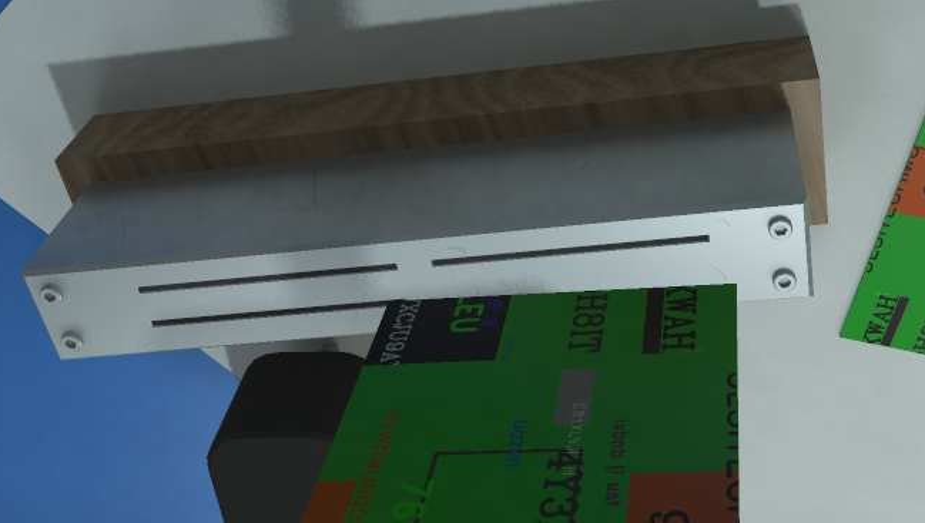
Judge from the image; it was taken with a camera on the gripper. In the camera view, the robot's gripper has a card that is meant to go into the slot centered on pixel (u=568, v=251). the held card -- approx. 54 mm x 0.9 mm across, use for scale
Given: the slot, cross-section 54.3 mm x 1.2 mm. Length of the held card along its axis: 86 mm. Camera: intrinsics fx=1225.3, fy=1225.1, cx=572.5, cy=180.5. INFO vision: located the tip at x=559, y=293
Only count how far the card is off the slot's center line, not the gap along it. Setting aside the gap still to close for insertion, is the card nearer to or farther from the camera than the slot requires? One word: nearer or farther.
nearer

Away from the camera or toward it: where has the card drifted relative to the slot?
Toward it

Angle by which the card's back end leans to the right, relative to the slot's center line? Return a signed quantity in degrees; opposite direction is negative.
-2

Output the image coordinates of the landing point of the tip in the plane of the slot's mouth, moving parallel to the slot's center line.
x=577, y=151

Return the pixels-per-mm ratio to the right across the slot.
5.2

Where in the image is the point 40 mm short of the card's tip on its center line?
x=521, y=481

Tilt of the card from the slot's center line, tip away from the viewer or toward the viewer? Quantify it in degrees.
Toward, 1 deg

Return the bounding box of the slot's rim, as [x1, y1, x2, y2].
[437, 236, 703, 265]
